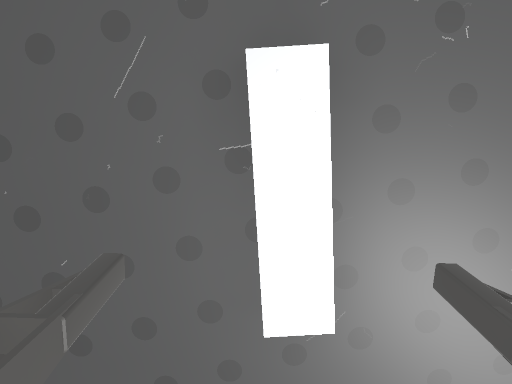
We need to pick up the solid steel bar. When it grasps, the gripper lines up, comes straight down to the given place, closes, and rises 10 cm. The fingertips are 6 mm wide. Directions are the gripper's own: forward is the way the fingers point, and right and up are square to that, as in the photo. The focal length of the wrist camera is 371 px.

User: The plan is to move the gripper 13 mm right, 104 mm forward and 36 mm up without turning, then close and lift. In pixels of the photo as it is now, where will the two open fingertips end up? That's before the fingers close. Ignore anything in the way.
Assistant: [205, 138] and [379, 144]

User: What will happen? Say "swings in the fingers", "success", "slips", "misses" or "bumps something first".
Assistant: swings in the fingers
